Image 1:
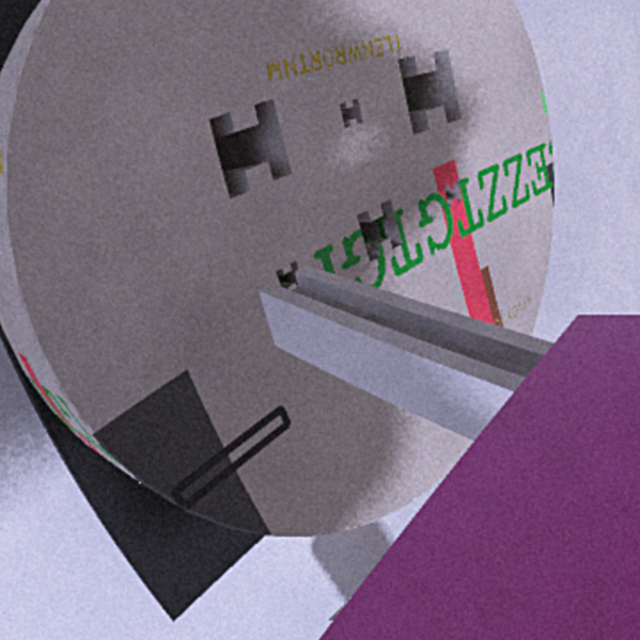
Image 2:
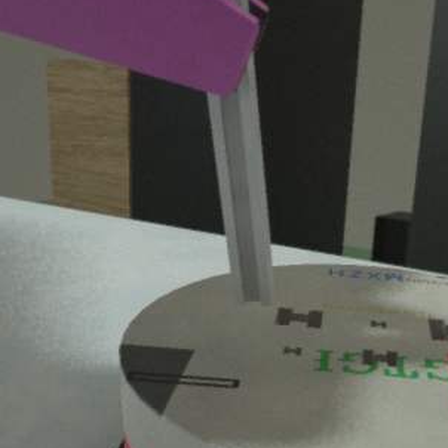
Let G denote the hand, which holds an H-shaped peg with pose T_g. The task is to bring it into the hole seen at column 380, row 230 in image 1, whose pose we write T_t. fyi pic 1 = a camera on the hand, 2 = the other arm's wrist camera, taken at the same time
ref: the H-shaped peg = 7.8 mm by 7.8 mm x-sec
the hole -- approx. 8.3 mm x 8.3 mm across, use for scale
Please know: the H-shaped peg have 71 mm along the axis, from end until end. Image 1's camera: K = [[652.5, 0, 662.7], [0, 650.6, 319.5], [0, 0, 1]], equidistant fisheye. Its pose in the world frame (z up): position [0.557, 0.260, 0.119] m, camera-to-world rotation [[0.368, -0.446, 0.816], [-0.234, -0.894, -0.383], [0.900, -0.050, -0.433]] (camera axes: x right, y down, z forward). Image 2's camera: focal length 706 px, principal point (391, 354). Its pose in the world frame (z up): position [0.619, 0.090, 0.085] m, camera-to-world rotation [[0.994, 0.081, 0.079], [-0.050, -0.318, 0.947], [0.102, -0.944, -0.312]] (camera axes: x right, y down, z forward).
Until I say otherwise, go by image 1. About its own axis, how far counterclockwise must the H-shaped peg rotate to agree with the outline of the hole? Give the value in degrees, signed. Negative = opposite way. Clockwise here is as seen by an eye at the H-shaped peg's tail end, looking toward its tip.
0
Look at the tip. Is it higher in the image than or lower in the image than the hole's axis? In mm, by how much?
10.8 mm lower
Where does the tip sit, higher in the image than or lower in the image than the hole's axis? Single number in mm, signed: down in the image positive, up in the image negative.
10.8
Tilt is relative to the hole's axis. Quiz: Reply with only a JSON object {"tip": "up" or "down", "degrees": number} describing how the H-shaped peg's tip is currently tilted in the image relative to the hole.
{"tip": "up", "degrees": 10}
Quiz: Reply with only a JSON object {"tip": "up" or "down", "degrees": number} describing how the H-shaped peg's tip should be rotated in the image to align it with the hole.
{"tip": "down", "degrees": 10}
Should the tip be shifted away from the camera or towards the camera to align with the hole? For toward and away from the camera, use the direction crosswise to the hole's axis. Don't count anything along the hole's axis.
away
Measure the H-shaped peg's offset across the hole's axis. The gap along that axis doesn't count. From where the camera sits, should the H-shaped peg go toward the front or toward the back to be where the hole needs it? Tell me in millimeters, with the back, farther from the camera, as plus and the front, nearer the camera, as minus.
+27.1 mm
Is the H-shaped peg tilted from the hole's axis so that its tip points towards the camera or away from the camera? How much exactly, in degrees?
2° away
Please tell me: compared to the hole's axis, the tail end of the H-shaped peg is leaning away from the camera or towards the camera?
towards
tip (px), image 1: (290, 305)
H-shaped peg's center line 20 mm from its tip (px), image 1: (387, 344)
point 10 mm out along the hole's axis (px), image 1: (421, 228)
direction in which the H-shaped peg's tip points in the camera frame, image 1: [-0.89, -0.23, 0.40]
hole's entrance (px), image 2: (380, 358)
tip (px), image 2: (255, 297)
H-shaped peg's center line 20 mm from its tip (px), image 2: (245, 212)
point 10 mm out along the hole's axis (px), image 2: (384, 318)
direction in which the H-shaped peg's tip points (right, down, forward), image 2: [-0.01, 0.83, 0.55]
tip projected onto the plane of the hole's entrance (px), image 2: (253, 347)
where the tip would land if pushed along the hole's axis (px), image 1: (244, 301)
